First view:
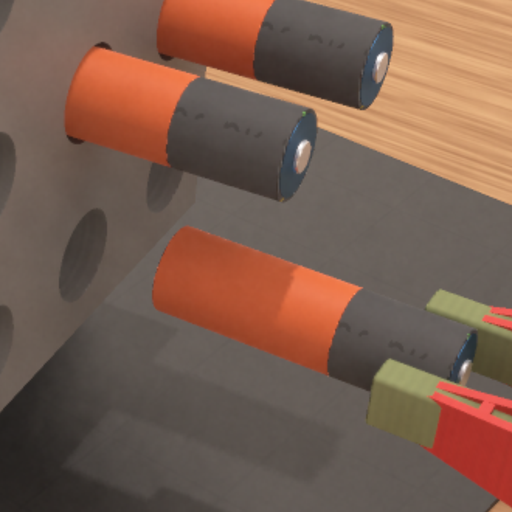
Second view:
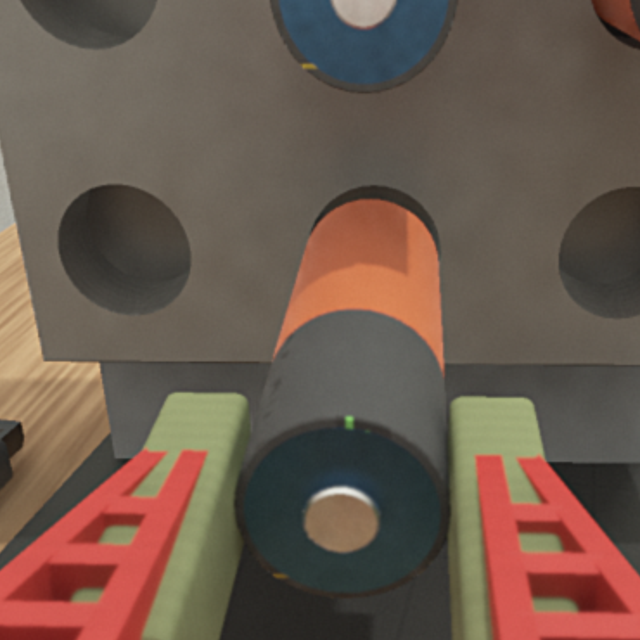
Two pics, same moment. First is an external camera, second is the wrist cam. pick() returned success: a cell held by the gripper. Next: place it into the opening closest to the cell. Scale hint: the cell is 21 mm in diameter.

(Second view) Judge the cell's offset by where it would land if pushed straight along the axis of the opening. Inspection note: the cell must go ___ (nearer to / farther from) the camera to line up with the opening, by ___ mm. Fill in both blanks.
Farther from, 5.2 mm

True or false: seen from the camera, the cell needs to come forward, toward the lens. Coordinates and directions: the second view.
False

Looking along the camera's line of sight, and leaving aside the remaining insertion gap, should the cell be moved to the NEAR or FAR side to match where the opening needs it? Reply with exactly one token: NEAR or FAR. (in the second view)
FAR
